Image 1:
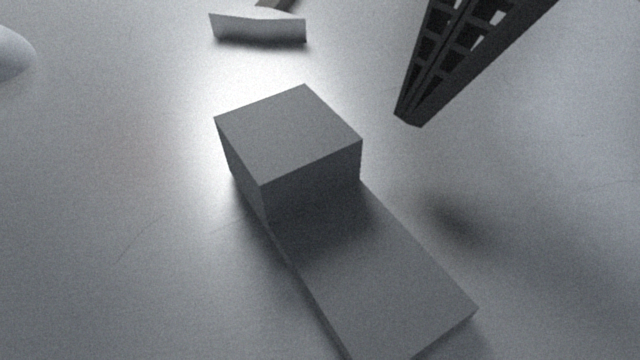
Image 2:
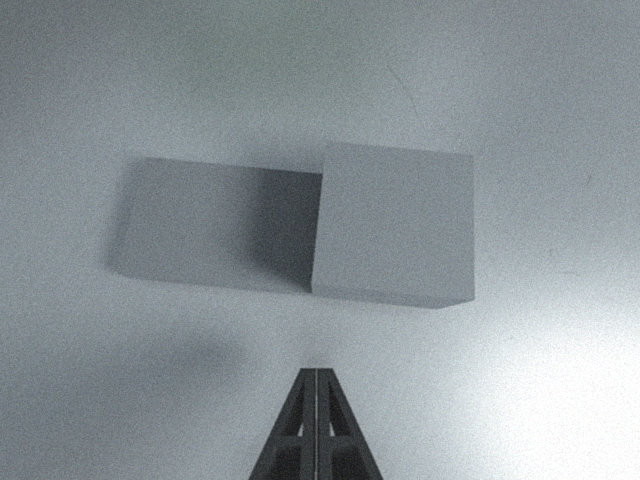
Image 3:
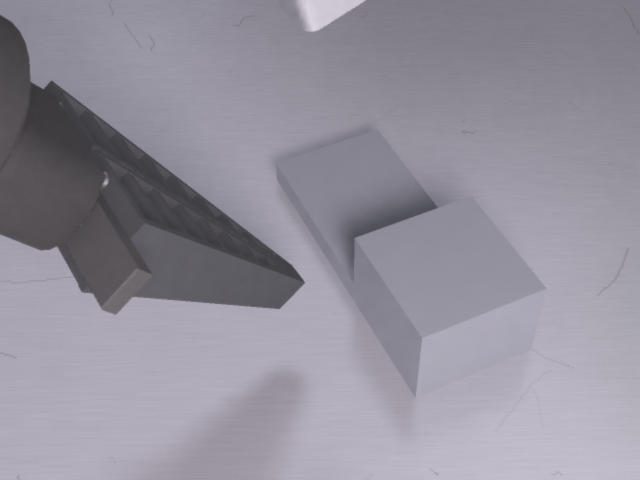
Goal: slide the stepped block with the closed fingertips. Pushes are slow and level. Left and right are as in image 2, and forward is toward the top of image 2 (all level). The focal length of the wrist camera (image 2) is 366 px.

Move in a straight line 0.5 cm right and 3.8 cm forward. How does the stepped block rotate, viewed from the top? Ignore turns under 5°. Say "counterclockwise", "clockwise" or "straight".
straight
